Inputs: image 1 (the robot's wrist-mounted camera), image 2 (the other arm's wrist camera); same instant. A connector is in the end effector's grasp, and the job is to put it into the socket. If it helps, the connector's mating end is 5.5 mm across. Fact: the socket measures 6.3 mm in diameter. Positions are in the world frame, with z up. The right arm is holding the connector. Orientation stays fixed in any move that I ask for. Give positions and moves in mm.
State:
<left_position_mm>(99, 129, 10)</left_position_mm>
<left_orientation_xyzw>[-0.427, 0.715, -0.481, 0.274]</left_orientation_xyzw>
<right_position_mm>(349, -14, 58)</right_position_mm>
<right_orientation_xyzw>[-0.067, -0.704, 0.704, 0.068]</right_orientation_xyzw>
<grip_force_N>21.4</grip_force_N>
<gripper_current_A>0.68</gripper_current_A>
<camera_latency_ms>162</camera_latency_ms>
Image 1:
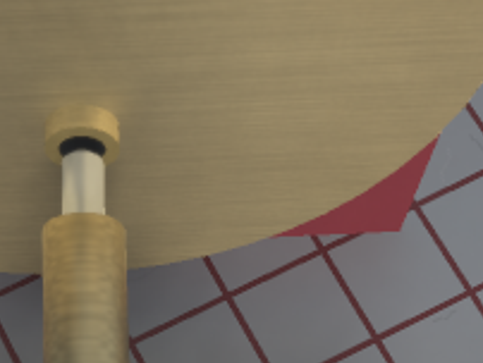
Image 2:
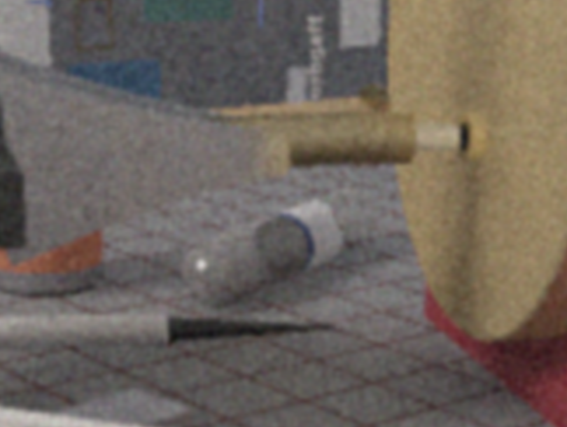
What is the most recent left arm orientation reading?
[-0.427, 0.715, -0.481, 0.274]
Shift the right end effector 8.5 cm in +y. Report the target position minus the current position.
(0, 85, 0)
